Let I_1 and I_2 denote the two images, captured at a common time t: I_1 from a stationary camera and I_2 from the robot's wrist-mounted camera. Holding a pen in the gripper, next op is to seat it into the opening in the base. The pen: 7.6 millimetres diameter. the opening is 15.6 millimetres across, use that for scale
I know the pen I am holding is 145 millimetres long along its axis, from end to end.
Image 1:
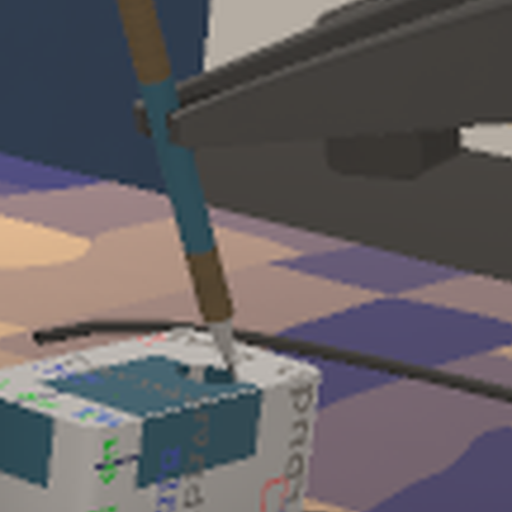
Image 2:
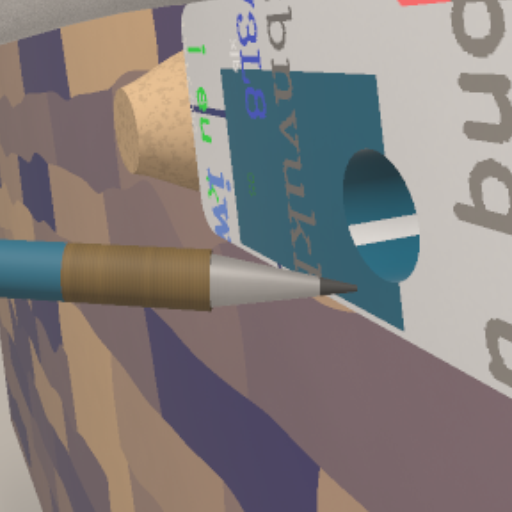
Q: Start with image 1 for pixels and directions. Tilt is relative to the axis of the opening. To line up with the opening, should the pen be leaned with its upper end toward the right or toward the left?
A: Its upper end should be leaned toward the right.
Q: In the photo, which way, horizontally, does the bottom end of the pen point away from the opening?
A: Right
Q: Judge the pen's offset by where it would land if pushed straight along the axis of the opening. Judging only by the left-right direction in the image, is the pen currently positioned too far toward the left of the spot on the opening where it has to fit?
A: No
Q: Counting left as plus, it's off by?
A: -6.1 mm
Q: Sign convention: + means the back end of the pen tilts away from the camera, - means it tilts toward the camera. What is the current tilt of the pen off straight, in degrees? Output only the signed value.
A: -17.9
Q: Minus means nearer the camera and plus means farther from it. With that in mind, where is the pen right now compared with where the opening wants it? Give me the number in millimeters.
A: -7.3 mm
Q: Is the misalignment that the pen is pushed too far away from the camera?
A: No
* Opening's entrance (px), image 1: [207, 374]
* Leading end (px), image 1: [234, 376]
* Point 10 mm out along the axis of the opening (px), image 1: [213, 332]
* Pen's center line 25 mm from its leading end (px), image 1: [210, 285]
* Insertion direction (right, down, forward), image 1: [-0.09, 0.97, 0.21]
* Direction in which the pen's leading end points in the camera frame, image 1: [0.29, 0.86, 0.42]
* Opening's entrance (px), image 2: [378, 214]
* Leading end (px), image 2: [356, 288]
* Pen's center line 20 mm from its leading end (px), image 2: [187, 278]
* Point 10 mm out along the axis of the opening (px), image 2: [298, 228]
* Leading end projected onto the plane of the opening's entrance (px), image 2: [374, 285]
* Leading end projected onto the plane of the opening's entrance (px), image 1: [233, 385]
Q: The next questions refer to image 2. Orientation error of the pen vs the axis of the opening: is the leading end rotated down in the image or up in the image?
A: Down
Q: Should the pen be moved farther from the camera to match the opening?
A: No
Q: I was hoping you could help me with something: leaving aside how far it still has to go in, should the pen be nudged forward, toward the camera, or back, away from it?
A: forward
